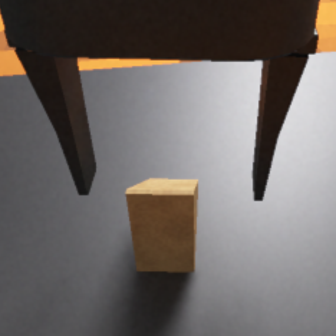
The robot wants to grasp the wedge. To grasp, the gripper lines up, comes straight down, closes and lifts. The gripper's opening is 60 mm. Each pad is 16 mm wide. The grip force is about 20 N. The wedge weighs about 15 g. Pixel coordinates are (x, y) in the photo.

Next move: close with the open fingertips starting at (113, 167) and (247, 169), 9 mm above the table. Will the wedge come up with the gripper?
No
